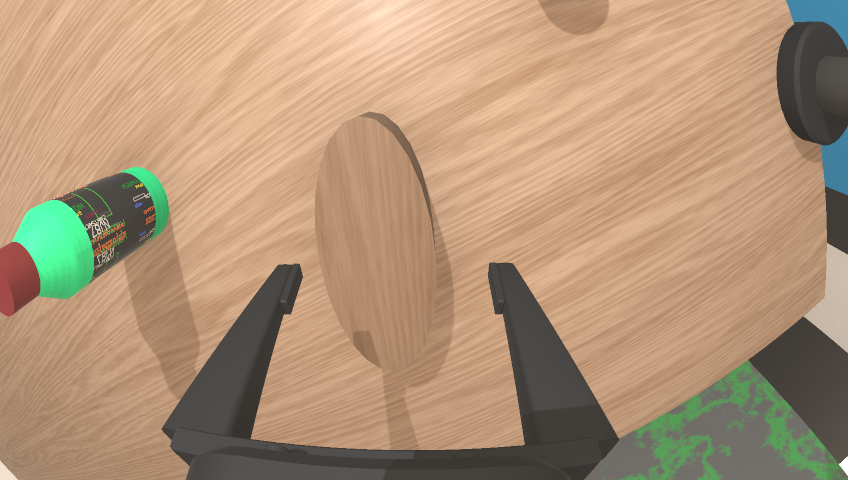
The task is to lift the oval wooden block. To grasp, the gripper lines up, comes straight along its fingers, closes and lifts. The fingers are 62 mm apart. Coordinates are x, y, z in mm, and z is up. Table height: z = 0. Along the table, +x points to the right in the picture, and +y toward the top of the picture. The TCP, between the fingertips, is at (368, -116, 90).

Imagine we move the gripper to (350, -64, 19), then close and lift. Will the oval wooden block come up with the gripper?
No

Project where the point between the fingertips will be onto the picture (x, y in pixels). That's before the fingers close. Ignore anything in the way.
(363, 100)

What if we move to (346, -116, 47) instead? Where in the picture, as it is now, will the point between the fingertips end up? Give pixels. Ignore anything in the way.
(349, 227)

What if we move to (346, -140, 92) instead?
(333, 332)

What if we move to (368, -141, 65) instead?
(399, 299)

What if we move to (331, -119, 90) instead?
(285, 275)

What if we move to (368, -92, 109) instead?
(385, 215)

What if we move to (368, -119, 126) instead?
(384, 343)

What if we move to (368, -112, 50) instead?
(399, 218)
